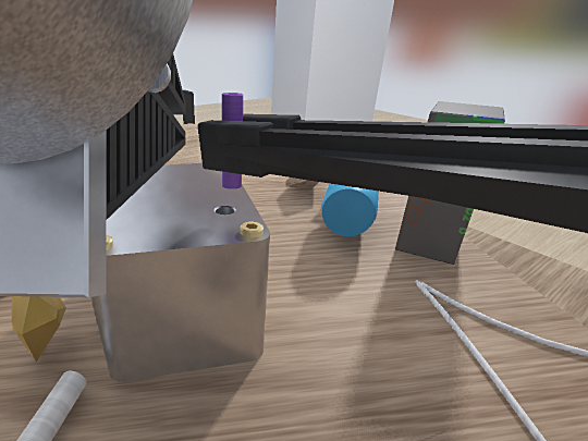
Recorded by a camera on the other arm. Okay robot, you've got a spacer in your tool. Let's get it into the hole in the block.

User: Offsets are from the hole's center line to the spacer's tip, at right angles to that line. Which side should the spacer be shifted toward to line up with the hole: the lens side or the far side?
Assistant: the far side

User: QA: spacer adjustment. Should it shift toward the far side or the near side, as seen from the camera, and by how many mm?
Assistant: Far side, 2 mm

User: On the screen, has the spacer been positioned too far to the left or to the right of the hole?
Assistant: It has been positioned too far to the right.

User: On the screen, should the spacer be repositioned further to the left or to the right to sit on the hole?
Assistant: It should be repositioned further to the left.

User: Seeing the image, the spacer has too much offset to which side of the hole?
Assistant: The right
